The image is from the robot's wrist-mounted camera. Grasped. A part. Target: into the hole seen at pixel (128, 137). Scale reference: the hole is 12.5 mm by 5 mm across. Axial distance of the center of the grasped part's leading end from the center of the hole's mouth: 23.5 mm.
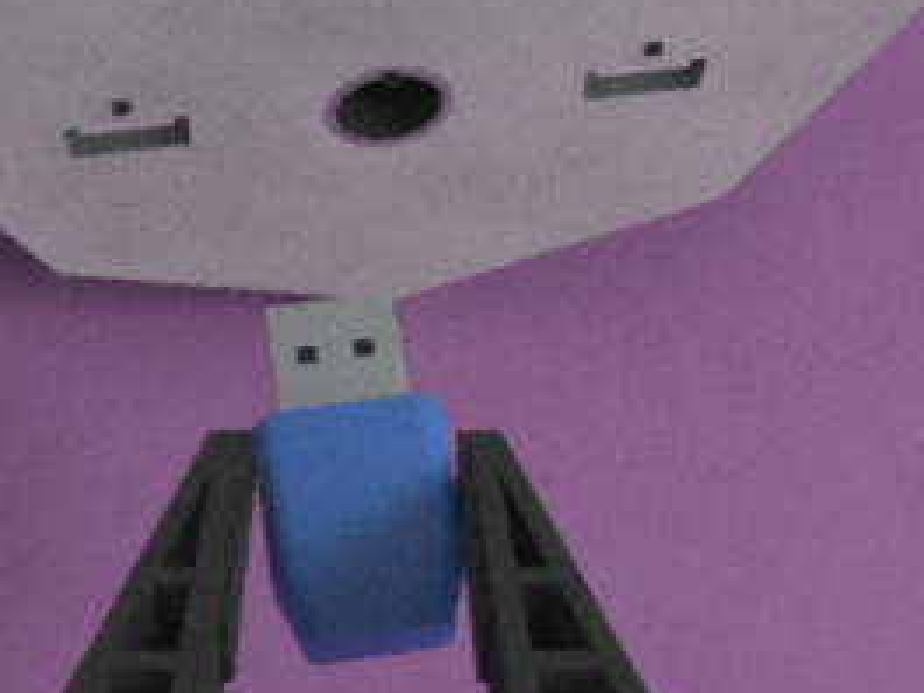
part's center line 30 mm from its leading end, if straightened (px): (372, 614)

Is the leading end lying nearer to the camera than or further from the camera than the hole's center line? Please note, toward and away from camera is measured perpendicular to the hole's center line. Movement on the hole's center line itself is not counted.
nearer

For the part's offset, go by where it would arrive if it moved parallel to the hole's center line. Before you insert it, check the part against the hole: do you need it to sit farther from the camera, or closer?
Farther

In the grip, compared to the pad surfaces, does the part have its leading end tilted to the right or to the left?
left

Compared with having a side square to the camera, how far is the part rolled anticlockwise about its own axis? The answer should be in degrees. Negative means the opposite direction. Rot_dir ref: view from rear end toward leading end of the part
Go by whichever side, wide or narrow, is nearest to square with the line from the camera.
-3
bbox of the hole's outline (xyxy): [61, 115, 192, 158]
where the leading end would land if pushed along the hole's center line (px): (296, 104)
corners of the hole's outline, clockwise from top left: (61, 129), (188, 115), (192, 144), (69, 158)

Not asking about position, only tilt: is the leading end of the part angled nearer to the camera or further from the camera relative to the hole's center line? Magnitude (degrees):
further, 2°

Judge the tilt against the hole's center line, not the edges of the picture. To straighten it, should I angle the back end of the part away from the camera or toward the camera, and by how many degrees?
Away from the camera, 2 degrees
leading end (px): (327, 310)
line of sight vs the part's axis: 60°
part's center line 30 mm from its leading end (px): (374, 610)
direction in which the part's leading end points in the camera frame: [-0.14, -0.88, 0.45]
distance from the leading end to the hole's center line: 17.2 mm
